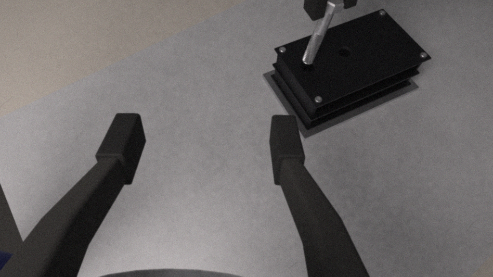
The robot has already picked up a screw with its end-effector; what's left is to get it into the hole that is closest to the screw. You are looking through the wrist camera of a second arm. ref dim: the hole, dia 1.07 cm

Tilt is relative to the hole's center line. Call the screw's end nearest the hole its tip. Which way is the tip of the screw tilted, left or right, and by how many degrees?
Left, 6 degrees
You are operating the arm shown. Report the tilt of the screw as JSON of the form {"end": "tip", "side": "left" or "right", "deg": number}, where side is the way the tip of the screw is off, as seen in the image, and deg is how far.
{"end": "tip", "side": "left", "deg": 6}
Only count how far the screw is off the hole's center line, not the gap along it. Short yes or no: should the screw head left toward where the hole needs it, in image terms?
No
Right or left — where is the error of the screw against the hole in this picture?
Left
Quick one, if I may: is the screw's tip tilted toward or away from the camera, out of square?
Toward
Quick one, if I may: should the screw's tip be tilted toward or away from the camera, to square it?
Away
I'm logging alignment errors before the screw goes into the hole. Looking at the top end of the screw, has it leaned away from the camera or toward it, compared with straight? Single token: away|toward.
away
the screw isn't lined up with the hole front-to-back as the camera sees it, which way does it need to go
forward, toward the camera
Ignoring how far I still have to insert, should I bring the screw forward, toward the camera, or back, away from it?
I should bring it forward.
